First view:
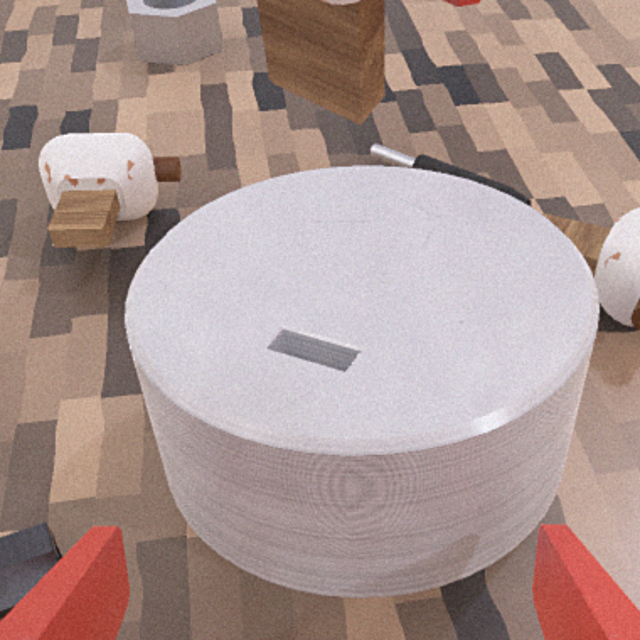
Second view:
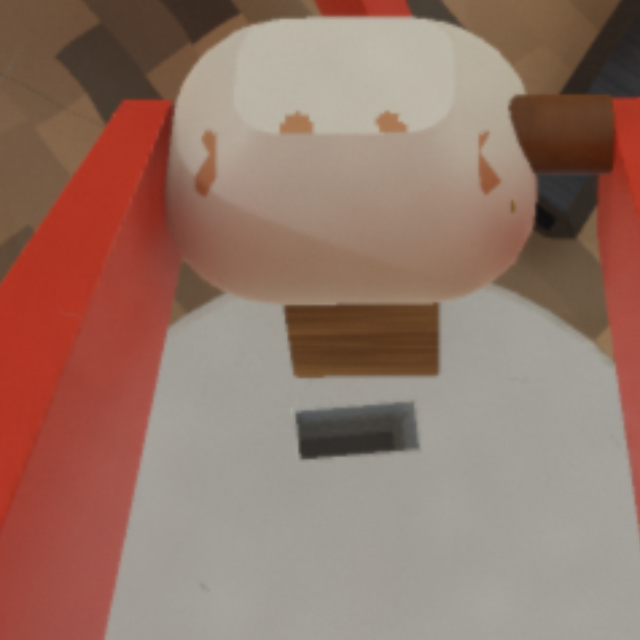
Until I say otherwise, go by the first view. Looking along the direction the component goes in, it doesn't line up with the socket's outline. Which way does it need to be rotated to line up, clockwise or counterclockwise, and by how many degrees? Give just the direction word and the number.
counterclockwise 8
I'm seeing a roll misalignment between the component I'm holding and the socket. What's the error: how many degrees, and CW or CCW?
8° CW
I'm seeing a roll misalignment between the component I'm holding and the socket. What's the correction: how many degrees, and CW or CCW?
8° CCW
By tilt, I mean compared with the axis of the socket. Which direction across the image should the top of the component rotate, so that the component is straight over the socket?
Right
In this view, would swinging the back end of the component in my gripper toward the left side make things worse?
Yes
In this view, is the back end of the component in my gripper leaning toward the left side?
Yes
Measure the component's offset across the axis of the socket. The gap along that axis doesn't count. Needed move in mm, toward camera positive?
-1 mm
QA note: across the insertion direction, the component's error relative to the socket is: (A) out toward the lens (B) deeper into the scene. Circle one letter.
A
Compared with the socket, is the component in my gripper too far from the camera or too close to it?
It's too close to the camera.
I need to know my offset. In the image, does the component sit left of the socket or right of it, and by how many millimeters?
Right of it, 4 mm
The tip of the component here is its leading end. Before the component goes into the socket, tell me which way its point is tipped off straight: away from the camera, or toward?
Away
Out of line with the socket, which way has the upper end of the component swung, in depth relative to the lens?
Toward the lens
